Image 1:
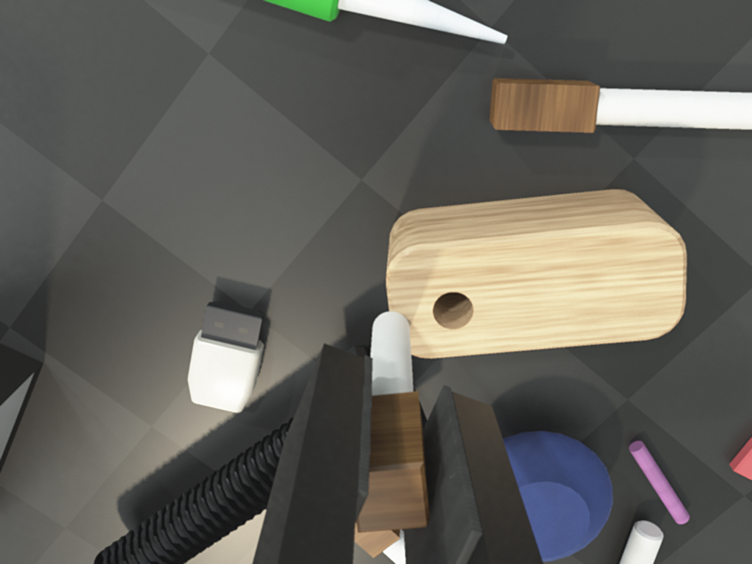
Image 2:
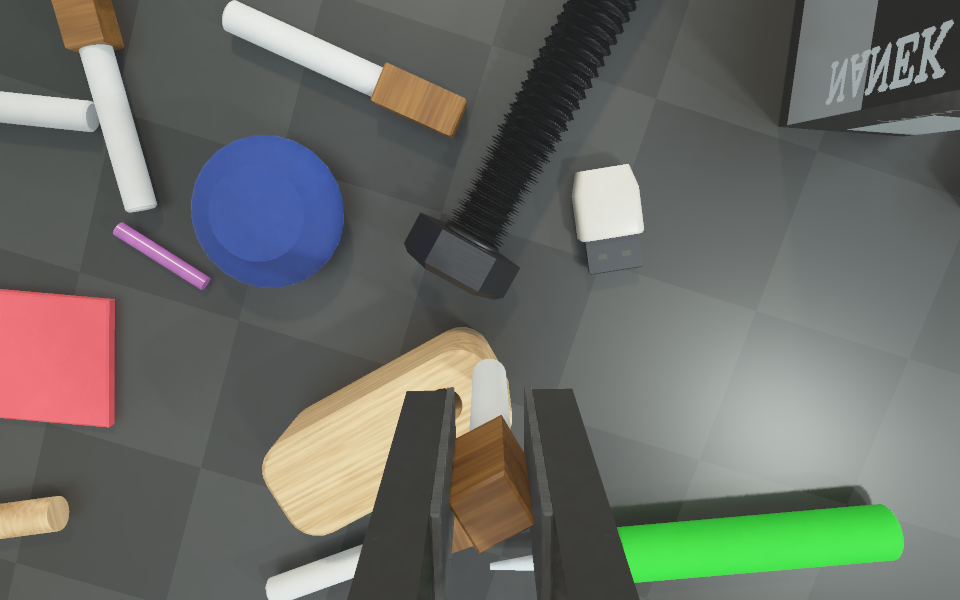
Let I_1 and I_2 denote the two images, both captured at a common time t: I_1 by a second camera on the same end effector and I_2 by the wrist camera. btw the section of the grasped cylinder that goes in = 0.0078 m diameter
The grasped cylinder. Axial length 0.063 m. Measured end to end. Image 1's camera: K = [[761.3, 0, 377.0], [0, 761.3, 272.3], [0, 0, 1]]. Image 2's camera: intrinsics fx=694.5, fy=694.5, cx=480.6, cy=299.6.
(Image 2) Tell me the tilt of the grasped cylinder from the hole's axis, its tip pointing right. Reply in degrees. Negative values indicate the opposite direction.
0
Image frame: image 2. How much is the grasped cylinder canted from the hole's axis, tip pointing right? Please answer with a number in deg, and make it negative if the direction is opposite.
0
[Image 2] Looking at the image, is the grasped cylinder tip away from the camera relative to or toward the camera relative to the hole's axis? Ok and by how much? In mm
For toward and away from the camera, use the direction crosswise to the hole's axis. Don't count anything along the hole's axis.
Toward, 9.2 mm
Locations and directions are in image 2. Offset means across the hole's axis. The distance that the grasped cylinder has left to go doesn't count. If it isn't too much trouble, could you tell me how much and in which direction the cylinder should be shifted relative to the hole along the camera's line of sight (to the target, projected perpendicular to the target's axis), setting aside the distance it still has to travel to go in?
9.2 mm away from the camera
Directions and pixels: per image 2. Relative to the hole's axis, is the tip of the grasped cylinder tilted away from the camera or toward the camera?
Toward
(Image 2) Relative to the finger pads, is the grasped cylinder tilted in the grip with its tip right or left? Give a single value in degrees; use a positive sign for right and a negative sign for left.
0
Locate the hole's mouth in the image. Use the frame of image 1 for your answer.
(453, 310)
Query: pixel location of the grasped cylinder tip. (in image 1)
(391, 327)
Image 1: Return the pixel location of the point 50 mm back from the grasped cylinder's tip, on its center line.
(390, 448)
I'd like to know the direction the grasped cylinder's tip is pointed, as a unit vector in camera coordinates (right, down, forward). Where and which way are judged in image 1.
[0.02, -0.29, 0.96]
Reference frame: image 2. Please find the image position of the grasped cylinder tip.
(489, 373)
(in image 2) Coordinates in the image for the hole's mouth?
(444, 405)
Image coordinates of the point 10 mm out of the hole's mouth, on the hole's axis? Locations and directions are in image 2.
(441, 419)
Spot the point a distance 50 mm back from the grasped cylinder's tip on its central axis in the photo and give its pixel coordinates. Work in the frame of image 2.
(490, 472)
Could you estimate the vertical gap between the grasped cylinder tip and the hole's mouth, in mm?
1.5 mm
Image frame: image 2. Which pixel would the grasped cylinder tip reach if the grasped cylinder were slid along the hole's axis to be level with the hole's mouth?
(489, 372)
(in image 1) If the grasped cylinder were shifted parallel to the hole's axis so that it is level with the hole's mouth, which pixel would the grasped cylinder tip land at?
(391, 324)
